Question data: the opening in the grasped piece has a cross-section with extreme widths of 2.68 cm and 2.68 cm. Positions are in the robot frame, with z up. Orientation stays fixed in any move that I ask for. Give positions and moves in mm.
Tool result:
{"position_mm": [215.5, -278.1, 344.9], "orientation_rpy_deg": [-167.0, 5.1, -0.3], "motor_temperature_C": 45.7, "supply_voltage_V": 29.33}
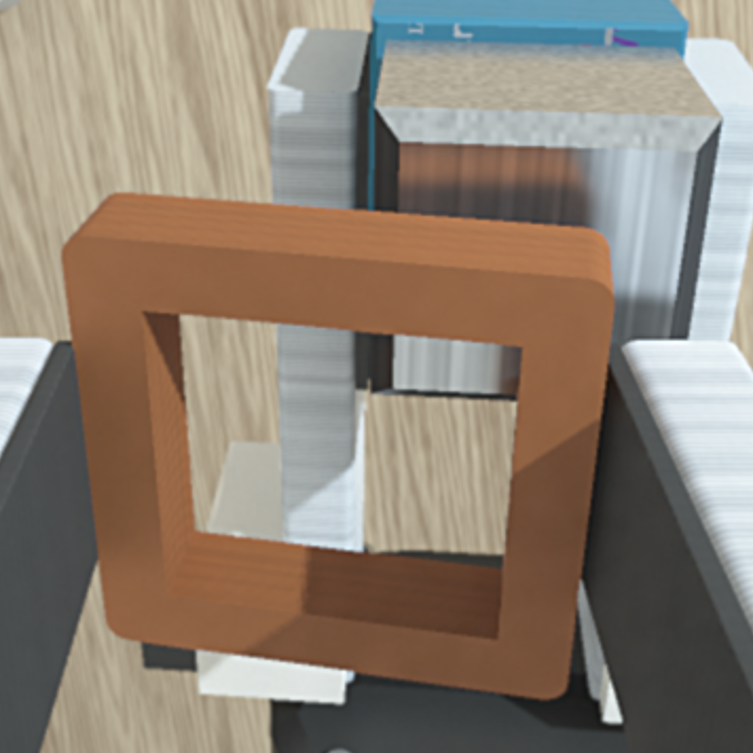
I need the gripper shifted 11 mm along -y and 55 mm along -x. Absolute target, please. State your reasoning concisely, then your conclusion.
Now at [215.5, -278.1, 344.9]
Move by [-55.0, -11.0, 0.0]
x: 215.5 - 55.0 = 160.5
y: -278.1 - 11.0 = -289.1
z: 344.9 + 0.0 = 344.9
=> [160.5, -289.1, 344.9]
